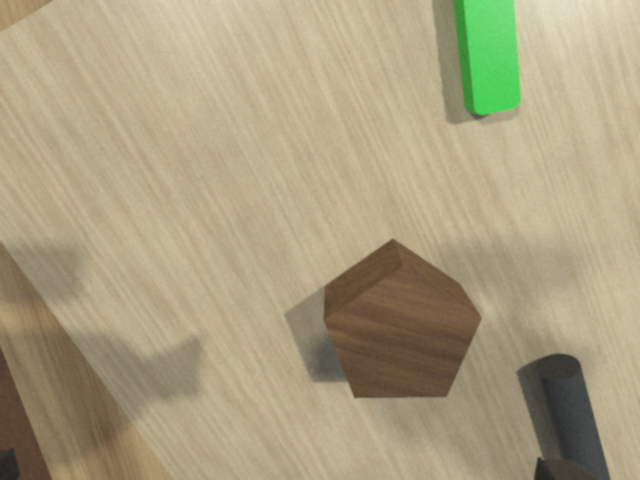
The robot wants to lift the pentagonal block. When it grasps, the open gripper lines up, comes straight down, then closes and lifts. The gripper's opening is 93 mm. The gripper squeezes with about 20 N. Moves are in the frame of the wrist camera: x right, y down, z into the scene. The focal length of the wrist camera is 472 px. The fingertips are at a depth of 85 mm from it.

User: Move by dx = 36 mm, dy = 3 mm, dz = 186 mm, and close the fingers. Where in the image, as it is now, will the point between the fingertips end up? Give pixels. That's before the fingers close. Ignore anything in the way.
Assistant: (367, 316)

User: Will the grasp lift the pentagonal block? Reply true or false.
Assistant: false
